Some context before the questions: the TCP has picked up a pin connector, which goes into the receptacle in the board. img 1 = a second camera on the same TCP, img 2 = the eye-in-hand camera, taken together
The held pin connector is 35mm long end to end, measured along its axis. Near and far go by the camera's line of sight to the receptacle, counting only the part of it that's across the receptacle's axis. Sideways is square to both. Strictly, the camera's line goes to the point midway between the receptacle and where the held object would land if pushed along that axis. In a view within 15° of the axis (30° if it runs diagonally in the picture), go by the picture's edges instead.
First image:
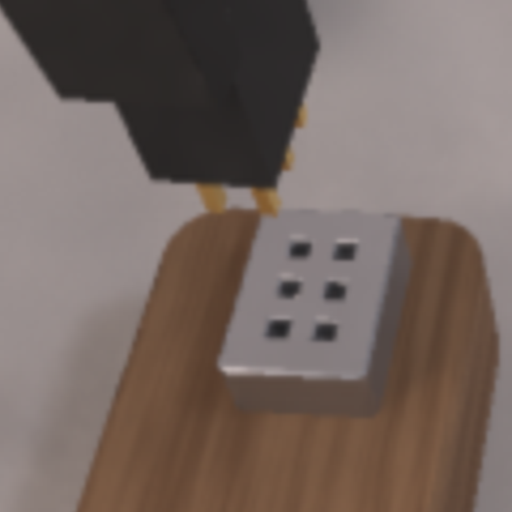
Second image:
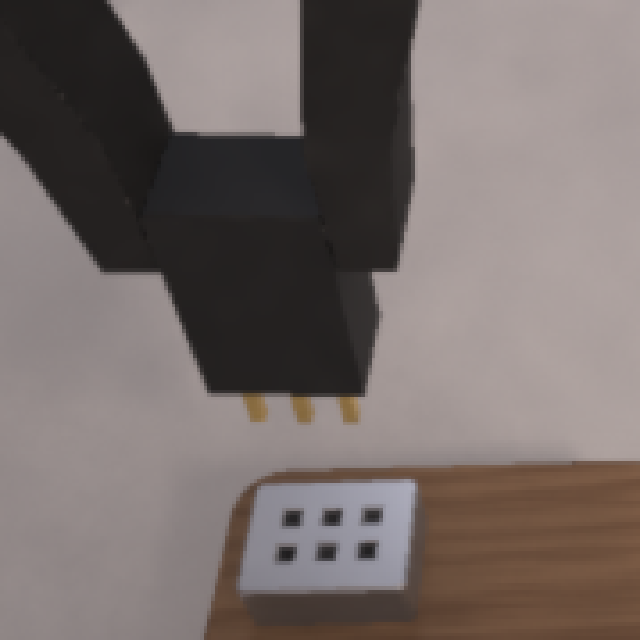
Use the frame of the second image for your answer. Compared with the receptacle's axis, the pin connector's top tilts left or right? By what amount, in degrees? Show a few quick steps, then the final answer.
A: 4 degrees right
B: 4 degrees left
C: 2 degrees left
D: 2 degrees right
Lower end at (310, 398)
30 mm back along its center line: (254, 211)
If it were straight, that would be at (241, 211)
The difference has a component of 11.8 px right
At about 10.96 px/mm, that's 11.8 / 10.96 = 1.1 mm
Its top leans asin(1.1 / 30) = 2° that way, so its lower end points left
=> D
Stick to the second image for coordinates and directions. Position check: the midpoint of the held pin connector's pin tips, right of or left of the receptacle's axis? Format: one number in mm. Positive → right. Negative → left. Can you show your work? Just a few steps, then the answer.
Lower end at (310, 398), receptacle at (329, 533)
Gap along the axis ≈ 27.5 mm
Pushed straight in, it lands at (357, 526)
Its miss has a component of 28.8 px right
Scale that way ≈ 8.23 px/mm
Offset = 28.8 / 8.23 = 3.5 mm
=> 3.5
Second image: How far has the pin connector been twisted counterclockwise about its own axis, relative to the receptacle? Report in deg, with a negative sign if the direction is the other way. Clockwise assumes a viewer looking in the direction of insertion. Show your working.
Across its lower end, its midline runs from (257, 397) to (362, 399)
Matched to the receptacle, that would run from (257, 399) to (363, 398)
So it's rolled about 2° clockwise
=> -2
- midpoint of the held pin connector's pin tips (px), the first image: (258, 162)
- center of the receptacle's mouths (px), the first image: (312, 288)
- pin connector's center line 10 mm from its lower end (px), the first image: (233, 98)
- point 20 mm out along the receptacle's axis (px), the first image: (274, 179)
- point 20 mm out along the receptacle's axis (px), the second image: (293, 444)
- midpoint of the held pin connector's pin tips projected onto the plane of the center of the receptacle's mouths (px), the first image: (313, 315)
